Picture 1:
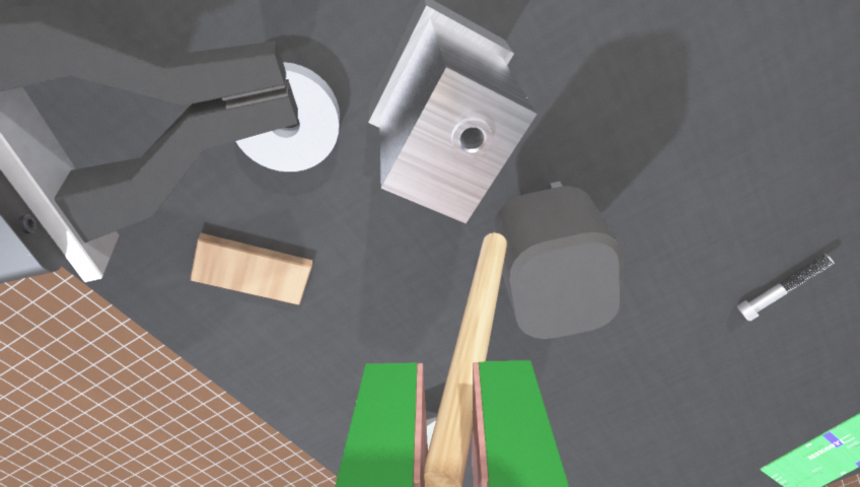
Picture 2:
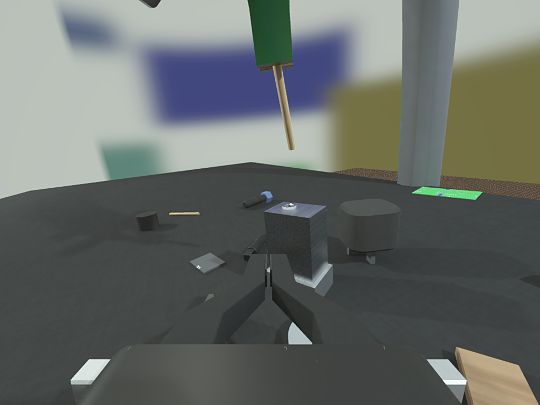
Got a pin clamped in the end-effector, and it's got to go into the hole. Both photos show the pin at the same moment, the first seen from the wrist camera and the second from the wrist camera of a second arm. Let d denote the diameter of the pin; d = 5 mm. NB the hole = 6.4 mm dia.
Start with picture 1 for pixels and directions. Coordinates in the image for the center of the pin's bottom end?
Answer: (494, 243)
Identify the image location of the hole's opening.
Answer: (472, 139)
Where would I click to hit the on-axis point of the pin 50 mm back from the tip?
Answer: (455, 421)
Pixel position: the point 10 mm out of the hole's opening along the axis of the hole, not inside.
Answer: (478, 156)
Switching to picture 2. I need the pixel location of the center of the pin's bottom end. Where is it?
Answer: (292, 148)
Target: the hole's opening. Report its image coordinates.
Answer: (289, 205)
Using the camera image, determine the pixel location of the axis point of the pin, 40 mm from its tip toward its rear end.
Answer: (280, 84)
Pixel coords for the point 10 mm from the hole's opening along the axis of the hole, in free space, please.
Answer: (288, 192)
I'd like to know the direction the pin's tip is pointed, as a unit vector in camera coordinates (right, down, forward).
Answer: [0.23, 0.83, 0.50]
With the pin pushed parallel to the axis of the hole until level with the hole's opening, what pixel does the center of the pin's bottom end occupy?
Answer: (295, 205)
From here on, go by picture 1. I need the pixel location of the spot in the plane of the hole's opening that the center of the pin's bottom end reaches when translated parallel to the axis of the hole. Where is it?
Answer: (468, 156)
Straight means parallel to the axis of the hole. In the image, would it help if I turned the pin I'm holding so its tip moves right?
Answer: No
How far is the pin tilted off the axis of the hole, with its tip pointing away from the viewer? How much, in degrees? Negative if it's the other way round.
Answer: 11
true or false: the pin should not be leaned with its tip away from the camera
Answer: true
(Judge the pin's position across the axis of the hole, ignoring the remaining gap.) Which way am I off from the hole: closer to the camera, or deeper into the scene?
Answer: Deeper into the scene.
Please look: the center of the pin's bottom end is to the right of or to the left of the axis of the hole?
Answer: Left
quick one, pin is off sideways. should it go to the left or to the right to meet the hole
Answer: to the right
